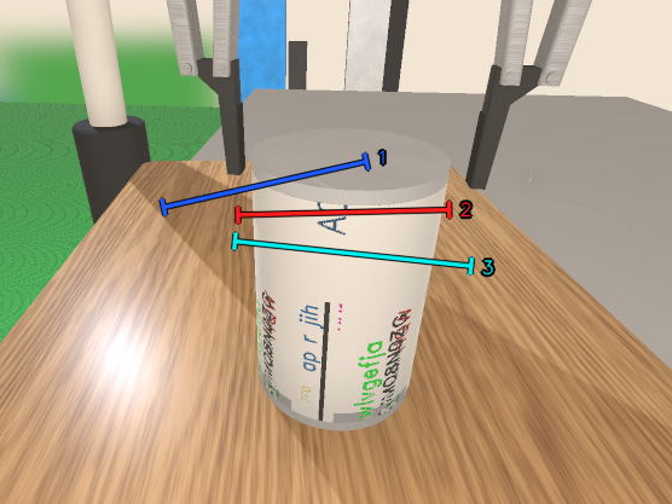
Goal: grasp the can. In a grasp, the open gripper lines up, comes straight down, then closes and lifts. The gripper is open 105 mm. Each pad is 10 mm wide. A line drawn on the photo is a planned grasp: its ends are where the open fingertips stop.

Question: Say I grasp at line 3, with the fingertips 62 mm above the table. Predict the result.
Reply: It's held firmly, and lifts cleanly.
